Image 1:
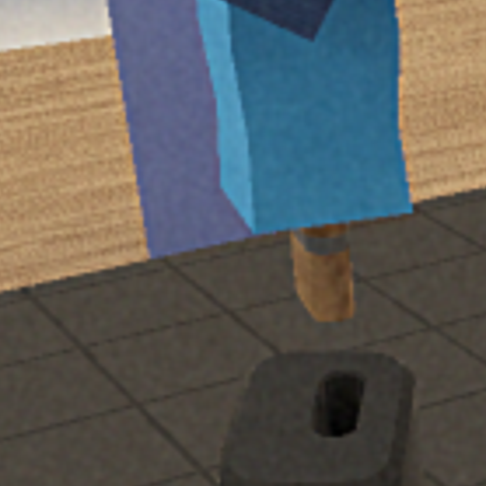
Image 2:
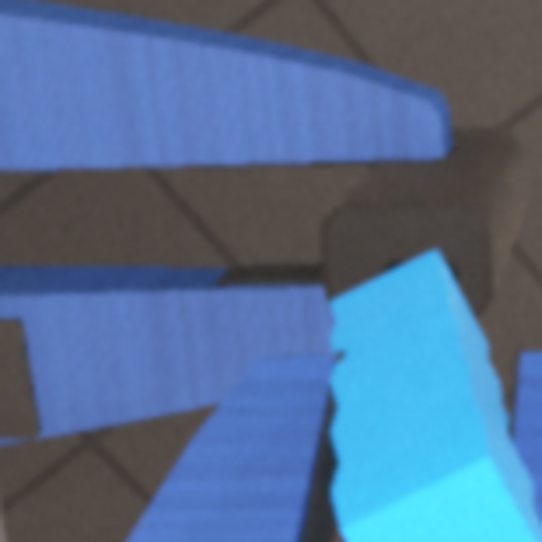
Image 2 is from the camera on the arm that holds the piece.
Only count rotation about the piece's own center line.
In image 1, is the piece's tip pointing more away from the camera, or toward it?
Away
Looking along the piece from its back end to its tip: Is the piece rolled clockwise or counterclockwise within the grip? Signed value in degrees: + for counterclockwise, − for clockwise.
23
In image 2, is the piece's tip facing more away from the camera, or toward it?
Away
